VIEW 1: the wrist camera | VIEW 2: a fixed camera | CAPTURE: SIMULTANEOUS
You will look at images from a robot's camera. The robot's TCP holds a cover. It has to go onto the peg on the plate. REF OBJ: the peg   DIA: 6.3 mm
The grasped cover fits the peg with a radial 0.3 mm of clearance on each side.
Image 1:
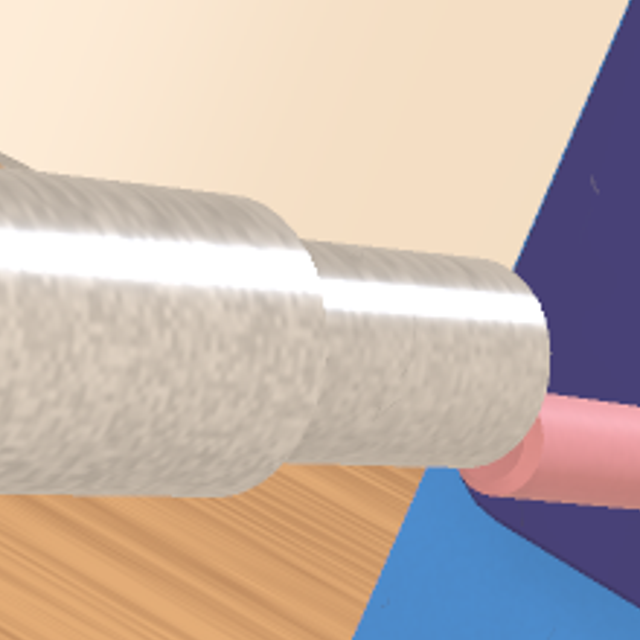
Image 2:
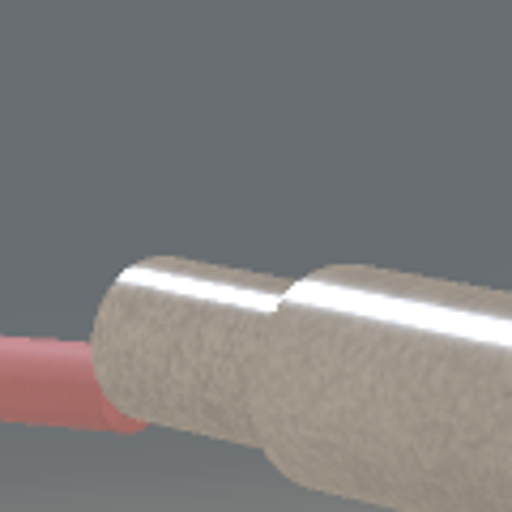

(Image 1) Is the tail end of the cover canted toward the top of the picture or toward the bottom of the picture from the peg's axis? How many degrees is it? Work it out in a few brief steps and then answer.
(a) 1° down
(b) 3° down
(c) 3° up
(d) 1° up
Leading end at (470, 363)
30 mm back along its center line: (76, 337)
If it were straight, that would be at (115, 308)
The difference has a component of 33.1 px toward the bottom of the picture
At about 20.66 px/mm, that's 33.1 / 20.66 = 1.6 mm
Its tail end leans asin(1.6 / 30) = 3° that way, so its leading end points toward the top of the picture
Answer: b
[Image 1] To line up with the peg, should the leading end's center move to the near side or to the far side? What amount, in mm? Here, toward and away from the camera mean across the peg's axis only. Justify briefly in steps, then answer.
Image 1: leading end at (470, 363), peg at (489, 440)
Image 2: leading end at (154, 338), peg at (138, 390)
Let g be the gap along the axis, d the offset away from image 1's camera, and s the offset downward in image 1
s ≈ -4.2 mm
In image 1 it looks 1.6 mm out along the axis: 0.57 g + 0.82 d + 0.02 s = 1.6
In image 2 it looks 0.8 mm out along the axis: 0.66 g - 0.66 d + 0.36 s = 0.8
Solving: g = 3.3 mm, d = -0.2 mm
Answer: far side, 0.2 mm
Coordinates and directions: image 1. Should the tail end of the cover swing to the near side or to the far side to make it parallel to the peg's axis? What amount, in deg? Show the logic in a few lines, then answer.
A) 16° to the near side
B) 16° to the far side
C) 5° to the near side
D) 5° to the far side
If it were straight, the cover would be seen about 35° from end-on
It's seen about 40° from end-on
Its tail end leans 40 - 35 = 5° to the far side, so its leading end points to the near side
Answer: C
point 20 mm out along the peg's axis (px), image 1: (271, 414)
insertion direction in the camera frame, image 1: [0.66, 0.02, 0.75]
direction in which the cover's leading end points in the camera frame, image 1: [0.72, -0.02, 0.69]
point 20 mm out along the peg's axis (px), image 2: (328, 406)
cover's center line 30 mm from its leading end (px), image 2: (430, 397)
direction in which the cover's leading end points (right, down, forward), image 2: [-0.57, -0.23, 0.79]
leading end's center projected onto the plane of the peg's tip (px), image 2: (124, 335)
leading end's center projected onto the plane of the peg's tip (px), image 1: (504, 368)
